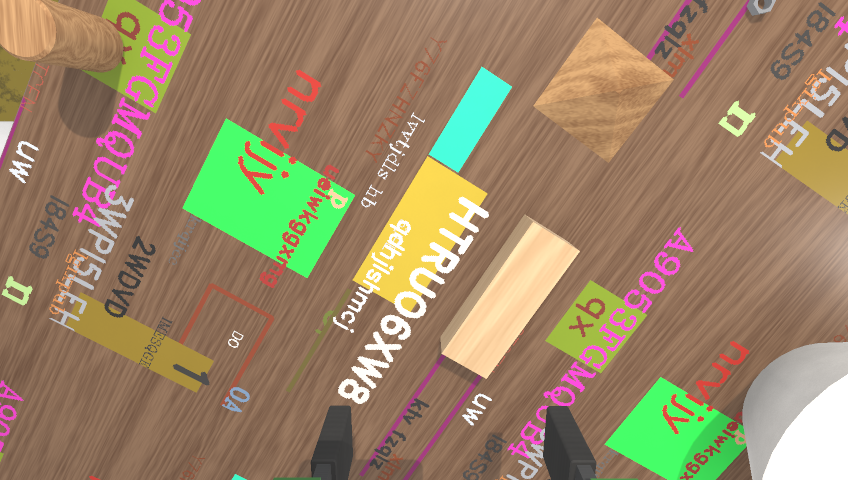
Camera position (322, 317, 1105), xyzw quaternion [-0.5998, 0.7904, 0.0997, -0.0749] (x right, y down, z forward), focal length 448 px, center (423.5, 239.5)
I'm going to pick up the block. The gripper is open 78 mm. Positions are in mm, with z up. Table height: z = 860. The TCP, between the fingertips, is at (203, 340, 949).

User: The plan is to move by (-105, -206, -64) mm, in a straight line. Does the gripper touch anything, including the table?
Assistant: Yes

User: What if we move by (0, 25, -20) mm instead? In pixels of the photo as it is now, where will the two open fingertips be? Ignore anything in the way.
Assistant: (305, 415) and (478, 416)

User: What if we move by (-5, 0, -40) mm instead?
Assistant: (367, 386) and (525, 386)

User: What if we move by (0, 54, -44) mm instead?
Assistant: (263, 399) and (417, 399)

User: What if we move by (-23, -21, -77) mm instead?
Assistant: (419, 369) and (553, 369)

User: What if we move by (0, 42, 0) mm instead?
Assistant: (254, 455) and (443, 455)

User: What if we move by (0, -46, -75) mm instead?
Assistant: (450, 324) and (589, 324)

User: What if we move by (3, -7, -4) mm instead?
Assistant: (367, 415) and (556, 415)
